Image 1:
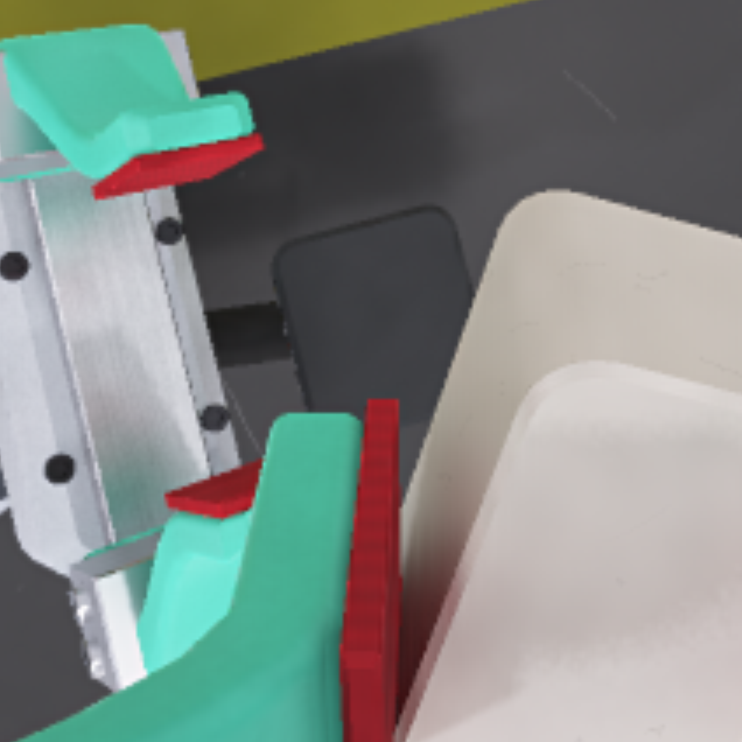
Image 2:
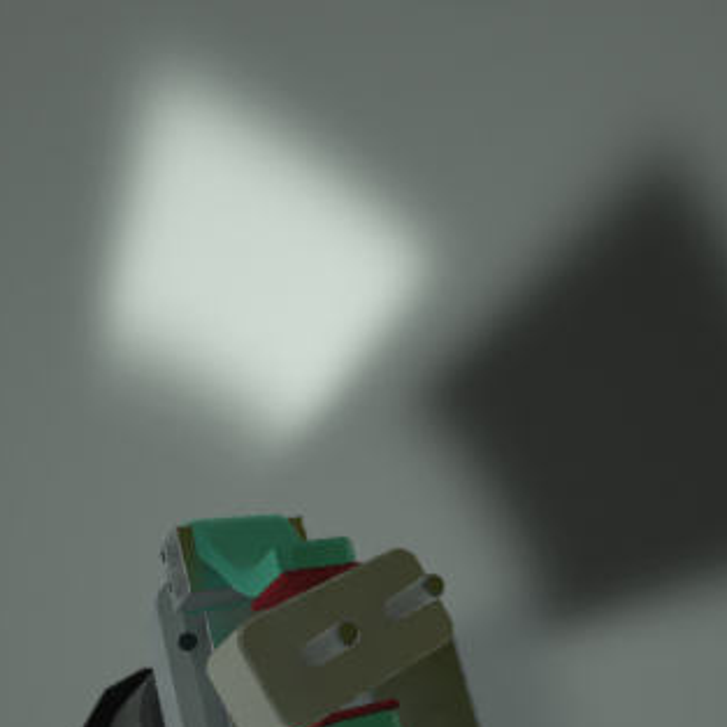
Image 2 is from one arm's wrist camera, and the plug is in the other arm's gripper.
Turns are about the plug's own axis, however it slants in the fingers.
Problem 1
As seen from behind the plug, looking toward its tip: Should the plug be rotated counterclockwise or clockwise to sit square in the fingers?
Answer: Counterclockwise
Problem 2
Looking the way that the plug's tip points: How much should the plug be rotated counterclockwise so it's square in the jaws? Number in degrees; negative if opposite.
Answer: 17
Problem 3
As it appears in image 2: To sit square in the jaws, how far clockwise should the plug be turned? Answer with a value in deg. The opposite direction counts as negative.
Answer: 17
